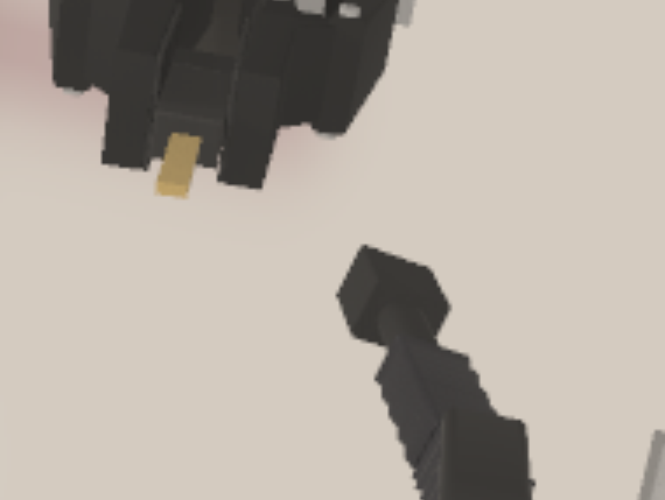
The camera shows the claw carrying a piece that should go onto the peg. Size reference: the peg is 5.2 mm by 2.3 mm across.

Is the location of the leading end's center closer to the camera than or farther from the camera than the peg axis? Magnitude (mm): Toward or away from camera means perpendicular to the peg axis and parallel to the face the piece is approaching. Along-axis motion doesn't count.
Farther, 9 mm

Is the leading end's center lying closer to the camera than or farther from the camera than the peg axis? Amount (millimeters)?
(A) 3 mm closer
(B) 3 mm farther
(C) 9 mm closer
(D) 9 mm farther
D

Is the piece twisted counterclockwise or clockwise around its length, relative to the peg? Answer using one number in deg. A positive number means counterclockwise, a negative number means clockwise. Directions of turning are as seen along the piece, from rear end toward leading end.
-15

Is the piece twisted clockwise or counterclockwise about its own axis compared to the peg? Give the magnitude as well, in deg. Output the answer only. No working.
Clockwise, 15 degrees

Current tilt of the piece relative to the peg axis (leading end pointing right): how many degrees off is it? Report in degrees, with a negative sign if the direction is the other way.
-10
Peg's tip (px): [171, 190]
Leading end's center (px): [383, 282]
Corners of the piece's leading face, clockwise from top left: [361, 242], [432, 268], [405, 320], [334, 296]
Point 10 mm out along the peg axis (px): [164, 214]
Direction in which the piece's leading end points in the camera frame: [-0.25, -0.41, 0.88]
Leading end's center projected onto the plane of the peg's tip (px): [382, 258]
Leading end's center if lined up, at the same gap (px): [165, 212]
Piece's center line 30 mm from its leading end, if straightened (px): [390, 373]
